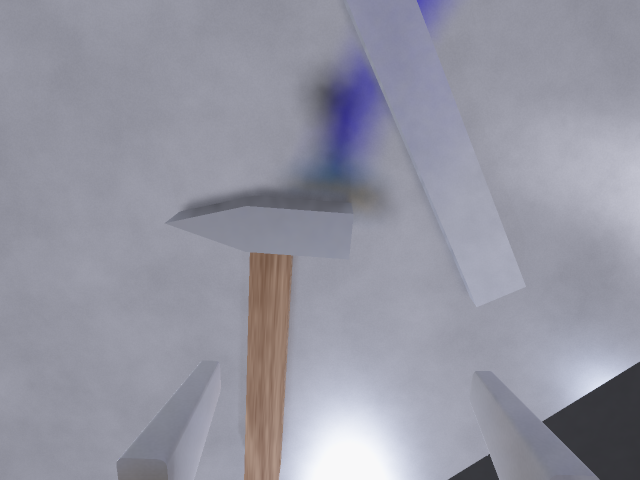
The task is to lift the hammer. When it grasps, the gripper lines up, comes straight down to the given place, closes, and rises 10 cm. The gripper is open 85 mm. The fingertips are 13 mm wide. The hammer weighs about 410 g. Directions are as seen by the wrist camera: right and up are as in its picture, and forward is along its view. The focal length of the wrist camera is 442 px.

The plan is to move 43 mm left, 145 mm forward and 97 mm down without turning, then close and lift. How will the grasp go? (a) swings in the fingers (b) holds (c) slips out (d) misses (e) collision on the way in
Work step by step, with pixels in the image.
Open fingertips: (204, 454) and (331, 459)
Their height above the table: 8 mm
Way in: clear.
The fingers overlap it by 10 mm from their tips.
Width at the pads: 22 mm
Once gripped, the pads press on it head-on.
Weight: about 410 g
Center of mass: (277, 241), 153 mm horizontally from the middle of where it's gripped
That's more twist than the pads can resist.
Answer: a

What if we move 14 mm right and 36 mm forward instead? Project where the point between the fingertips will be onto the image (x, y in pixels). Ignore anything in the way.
(374, 353)

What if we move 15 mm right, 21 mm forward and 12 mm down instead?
(380, 394)
